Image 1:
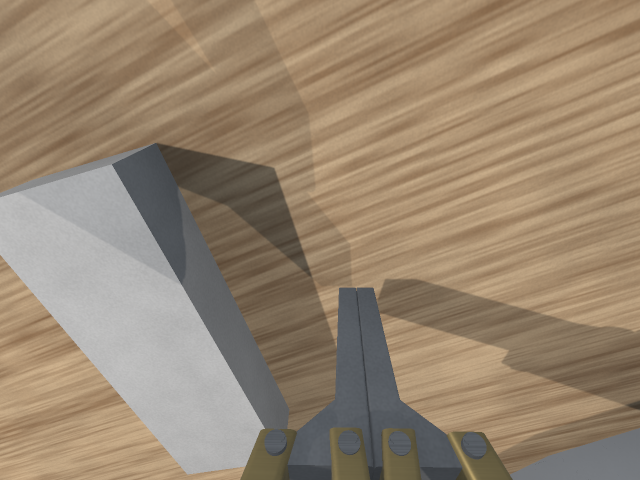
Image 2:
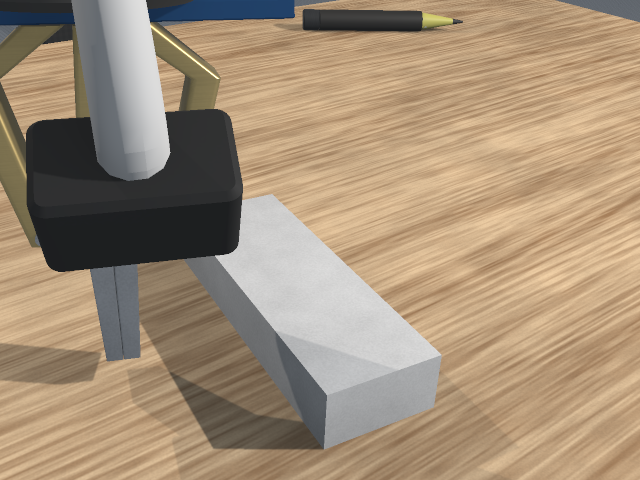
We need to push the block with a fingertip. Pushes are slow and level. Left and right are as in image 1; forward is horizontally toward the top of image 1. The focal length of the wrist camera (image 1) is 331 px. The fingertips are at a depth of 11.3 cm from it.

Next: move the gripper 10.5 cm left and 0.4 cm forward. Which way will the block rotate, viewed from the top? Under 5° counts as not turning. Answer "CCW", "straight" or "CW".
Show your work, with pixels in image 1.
The push goes from [355, 304] to [47, 292].
In image 1, it goes mostly left.
The center of mass is at [174, 339].
The push's line passes above the center of mass.
Pushing left, above the center of mass, turns it counterclockwise.
Answer: CCW

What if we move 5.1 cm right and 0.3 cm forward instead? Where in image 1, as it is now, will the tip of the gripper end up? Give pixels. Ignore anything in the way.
[509, 299]
